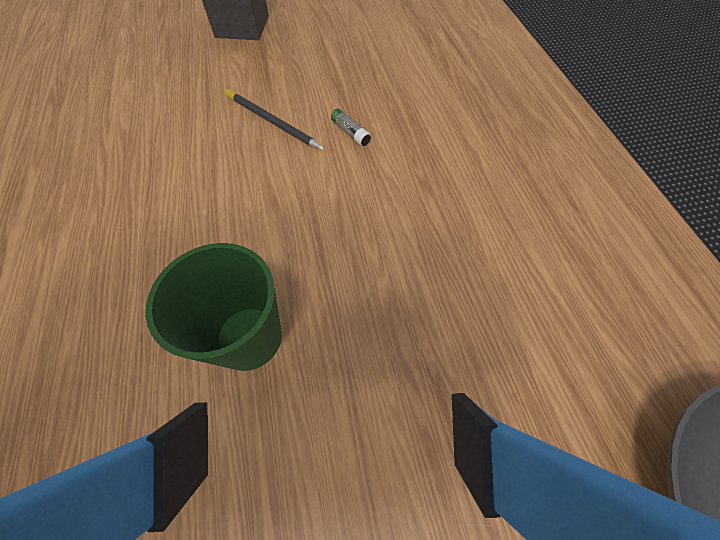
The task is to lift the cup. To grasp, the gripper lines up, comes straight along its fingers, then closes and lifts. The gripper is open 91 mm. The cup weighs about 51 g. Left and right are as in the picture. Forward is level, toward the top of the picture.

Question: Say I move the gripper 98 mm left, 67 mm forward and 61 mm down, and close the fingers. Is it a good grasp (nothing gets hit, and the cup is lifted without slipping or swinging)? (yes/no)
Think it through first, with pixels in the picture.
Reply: Open fingertips: (108, 322) and (257, 317)
Their height above the table: 54 mm
Way in: a finger hits the cup at (243, 342).
Answer: no

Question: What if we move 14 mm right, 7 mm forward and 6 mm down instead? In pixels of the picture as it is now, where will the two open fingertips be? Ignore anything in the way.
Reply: (253, 419) and (481, 410)

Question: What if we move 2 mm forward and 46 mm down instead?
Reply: (244, 439) and (430, 432)

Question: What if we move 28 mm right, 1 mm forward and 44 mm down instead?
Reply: (301, 441) and (489, 434)

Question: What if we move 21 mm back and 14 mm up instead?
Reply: (177, 513) and (471, 501)

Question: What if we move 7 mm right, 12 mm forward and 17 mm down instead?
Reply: (245, 408) and (455, 400)

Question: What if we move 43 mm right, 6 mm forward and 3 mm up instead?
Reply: (325, 419) and (566, 410)

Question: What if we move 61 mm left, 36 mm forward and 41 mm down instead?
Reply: (134, 365) and (310, 359)

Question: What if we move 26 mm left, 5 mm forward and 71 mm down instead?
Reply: (212, 434) and (376, 428)
